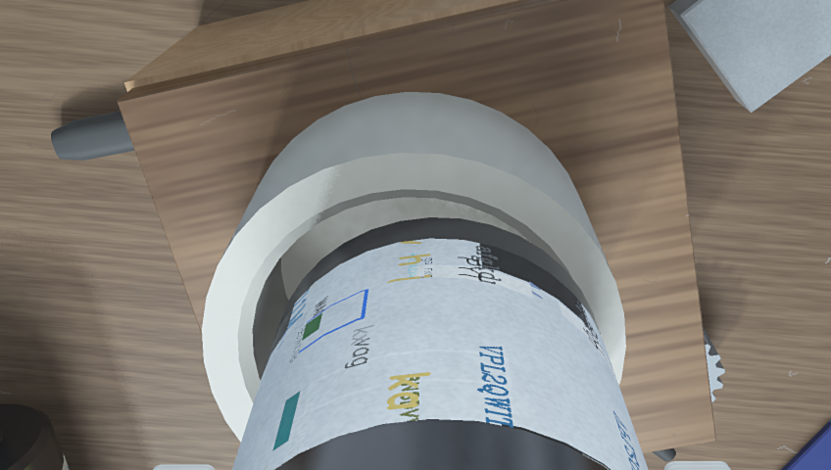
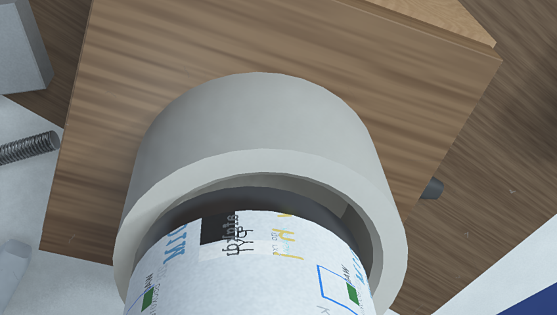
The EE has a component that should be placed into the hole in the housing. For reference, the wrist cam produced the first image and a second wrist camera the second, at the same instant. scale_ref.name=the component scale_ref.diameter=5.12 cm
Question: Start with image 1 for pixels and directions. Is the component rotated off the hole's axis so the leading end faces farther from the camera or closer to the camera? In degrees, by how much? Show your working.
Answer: If it were straight, the component would be seen about 31° from end-on
It's seen about 31° from end-on
Its rear end leans 31 - 31 = 0°
Final answer: 0°
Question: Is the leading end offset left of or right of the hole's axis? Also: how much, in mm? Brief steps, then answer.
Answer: Leading end at [437, 362], hole at [413, 354]
Gap along the axis ≈ 2.2 mm
Pushed straight in, it lands at [437, 354]
Its miss has a component of 24.1 px right
Scale that way ≈ 6.22 px/mm
Offset = 24.1 / 6.22 = 3.9 mm
Final answer: right, 3.9 mm
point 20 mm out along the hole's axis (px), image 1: [410, 427]
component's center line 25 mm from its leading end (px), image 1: [438, 459]
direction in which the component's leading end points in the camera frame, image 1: [0.02, -0.39, 0.92]
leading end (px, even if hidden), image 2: [248, 272]
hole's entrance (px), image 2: [262, 272]
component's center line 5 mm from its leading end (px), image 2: [249, 288]
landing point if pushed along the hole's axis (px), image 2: [248, 265]
